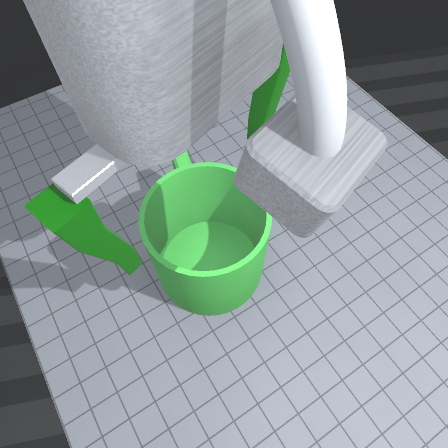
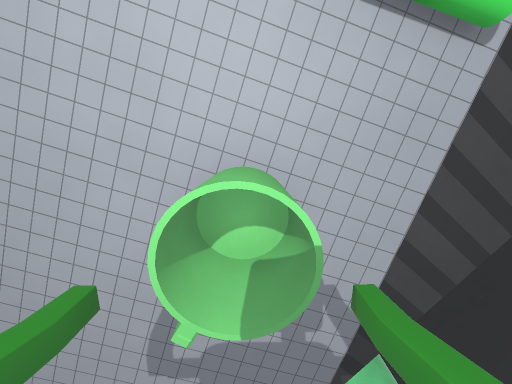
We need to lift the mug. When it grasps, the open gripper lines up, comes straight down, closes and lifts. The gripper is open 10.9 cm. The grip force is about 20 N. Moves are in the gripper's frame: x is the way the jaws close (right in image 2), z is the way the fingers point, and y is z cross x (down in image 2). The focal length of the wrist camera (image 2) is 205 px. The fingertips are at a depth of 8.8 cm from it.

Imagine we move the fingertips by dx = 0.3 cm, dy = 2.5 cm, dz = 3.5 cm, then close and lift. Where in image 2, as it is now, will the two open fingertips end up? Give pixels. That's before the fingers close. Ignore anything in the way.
[151, 293] and [326, 292]

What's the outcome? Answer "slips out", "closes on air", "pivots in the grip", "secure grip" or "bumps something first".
secure grip
